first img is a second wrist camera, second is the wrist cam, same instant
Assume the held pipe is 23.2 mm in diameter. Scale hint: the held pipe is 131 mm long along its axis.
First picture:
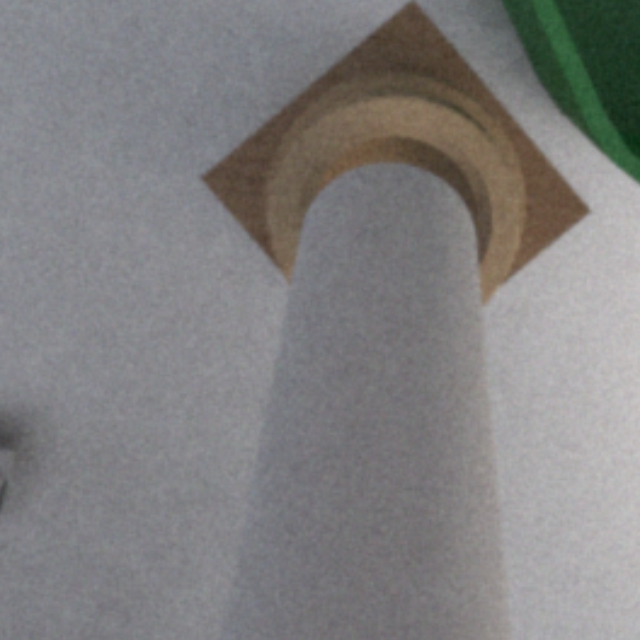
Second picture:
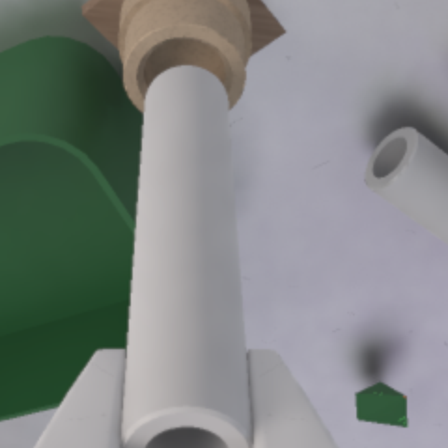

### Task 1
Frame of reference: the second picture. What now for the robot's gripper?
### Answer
Tilt the held pipe's back end 13° away from the viewer, pivoting on its leading end. Move the held pipe 1 mm to the left and 1 mm away from the viewer. Then push it straight in.
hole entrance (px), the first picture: (394, 220)
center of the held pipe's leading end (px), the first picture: (388, 245)
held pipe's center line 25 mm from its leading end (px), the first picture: (383, 328)
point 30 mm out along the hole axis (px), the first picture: (392, 259)
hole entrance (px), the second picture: (184, 78)
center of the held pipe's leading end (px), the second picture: (186, 106)
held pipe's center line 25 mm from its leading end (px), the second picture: (186, 151)
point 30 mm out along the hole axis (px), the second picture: (183, 151)
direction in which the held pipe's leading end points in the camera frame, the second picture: [0.00, -0.69, 0.72]
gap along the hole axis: 13 mm
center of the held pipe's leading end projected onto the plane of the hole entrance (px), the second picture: (187, 75)
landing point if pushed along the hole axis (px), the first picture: (389, 228)
